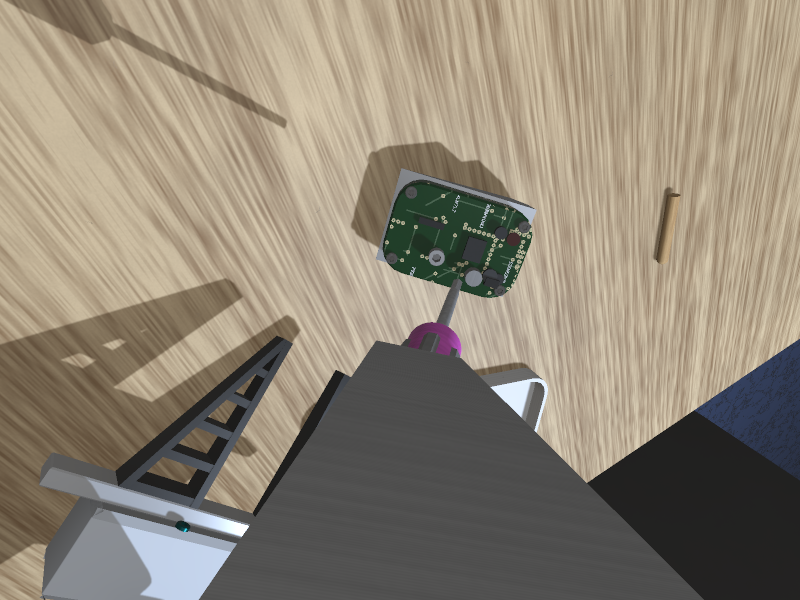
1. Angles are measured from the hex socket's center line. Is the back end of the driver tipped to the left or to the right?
left
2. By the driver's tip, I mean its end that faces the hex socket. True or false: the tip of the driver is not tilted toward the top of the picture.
False
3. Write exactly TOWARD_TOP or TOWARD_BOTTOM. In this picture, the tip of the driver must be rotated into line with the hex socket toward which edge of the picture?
TOWARD_BOTTOM
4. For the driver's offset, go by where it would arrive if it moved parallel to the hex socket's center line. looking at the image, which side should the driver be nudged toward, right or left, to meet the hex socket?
left
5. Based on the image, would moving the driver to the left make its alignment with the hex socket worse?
No
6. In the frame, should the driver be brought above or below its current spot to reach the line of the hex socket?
Below
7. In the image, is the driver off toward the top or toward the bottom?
Top
